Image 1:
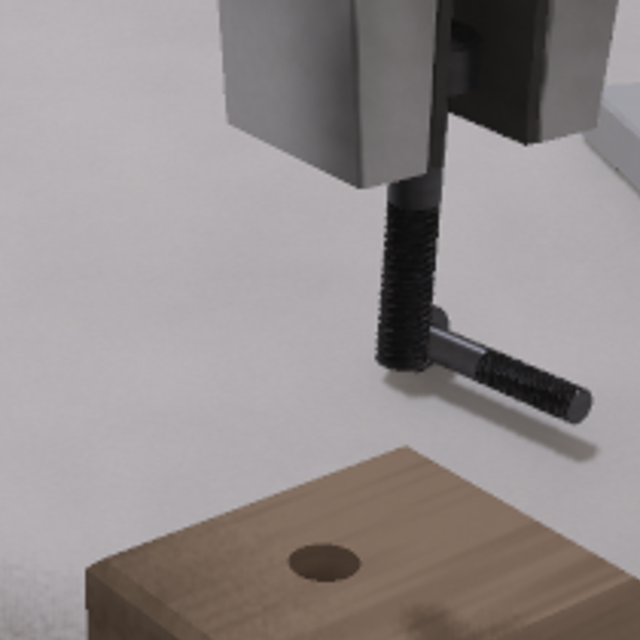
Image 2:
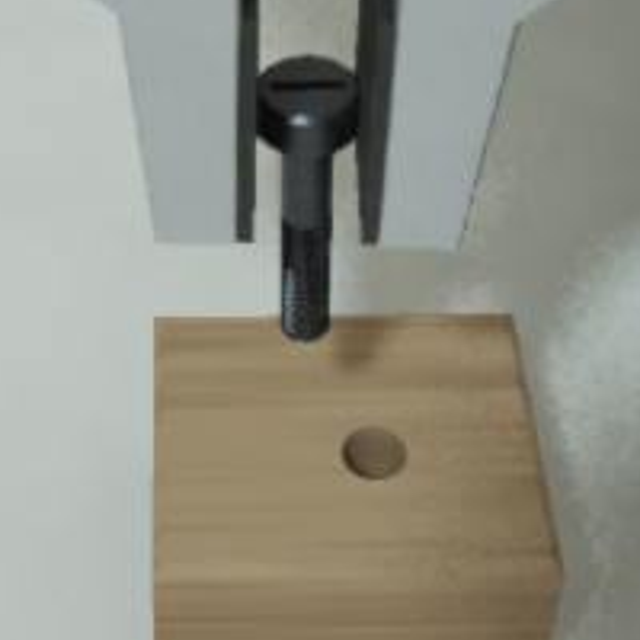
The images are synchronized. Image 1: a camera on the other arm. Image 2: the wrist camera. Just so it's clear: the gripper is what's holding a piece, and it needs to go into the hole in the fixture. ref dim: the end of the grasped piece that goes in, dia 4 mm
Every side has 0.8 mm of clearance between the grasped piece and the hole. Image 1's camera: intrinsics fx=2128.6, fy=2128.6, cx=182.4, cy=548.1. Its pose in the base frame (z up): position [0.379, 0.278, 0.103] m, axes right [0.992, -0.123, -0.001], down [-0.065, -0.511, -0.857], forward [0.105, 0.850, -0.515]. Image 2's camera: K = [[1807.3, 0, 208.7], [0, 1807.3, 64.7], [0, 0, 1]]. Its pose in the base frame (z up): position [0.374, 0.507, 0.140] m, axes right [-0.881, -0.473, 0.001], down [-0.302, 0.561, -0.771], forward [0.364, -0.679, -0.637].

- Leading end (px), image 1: (401, 361)
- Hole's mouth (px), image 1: (324, 562)
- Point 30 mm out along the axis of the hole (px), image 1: (338, 193)
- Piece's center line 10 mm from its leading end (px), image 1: (411, 234)
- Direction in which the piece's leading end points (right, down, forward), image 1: [-0.02, 0.86, 0.50]
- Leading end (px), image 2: (304, 325)
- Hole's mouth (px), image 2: (374, 453)
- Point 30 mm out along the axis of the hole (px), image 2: (398, 195)
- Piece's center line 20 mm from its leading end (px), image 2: (307, 137)
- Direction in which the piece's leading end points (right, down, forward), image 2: [0.02, 0.77, 0.64]
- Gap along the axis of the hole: 15.4 mm
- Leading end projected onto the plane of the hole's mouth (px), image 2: (298, 449)
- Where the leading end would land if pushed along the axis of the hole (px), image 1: (391, 539)

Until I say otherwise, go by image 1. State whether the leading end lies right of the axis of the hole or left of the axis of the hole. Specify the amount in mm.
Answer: Right, 5.1 mm

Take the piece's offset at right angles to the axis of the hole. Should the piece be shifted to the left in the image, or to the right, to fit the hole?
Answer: It should be shifted to the left.

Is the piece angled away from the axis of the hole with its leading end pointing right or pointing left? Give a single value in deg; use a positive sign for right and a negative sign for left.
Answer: -1

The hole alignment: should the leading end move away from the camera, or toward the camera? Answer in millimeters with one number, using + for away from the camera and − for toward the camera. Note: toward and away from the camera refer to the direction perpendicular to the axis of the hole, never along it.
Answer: -3.9

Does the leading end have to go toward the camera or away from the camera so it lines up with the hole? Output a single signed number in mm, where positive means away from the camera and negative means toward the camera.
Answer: -3.9
